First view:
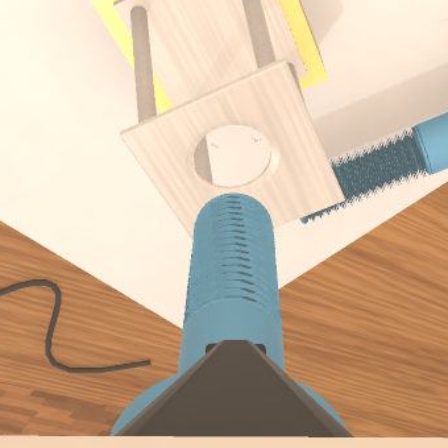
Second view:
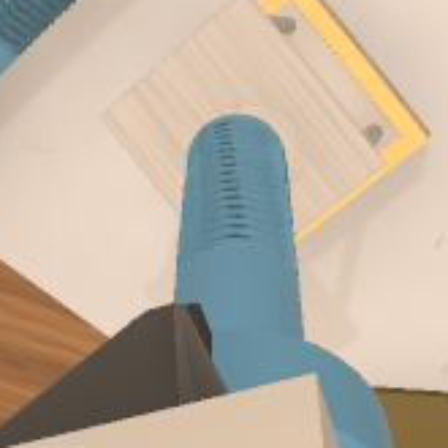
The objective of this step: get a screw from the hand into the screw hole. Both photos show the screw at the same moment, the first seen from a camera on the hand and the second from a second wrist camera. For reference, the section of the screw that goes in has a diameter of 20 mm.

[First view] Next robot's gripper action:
Tilt the screw's tail end 4.2° right and 20.6° to the far side, pivoting on its tip. Shift the screw 2.7 mm right and 1.0 mm to the near side. Then slide it straight in.
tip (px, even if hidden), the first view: (233, 228)
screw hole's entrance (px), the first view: (232, 160)
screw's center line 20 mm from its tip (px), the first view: (233, 266)
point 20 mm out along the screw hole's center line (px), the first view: (242, 212)
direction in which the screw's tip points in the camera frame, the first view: [0.00, -0.57, 0.82]
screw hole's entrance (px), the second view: (251, 152)
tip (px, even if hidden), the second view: (237, 158)
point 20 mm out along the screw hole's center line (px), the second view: (231, 164)
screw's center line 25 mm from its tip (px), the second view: (237, 216)
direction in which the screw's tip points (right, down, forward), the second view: [0.00, -0.57, 0.82]
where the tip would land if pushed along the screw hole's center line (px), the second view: (260, 144)
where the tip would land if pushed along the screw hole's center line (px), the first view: (223, 165)
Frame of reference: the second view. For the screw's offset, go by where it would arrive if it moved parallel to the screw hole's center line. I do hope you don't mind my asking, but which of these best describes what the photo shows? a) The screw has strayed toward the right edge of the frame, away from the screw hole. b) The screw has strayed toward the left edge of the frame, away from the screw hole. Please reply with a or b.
a
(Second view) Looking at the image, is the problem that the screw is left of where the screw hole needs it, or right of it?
It's right of it.
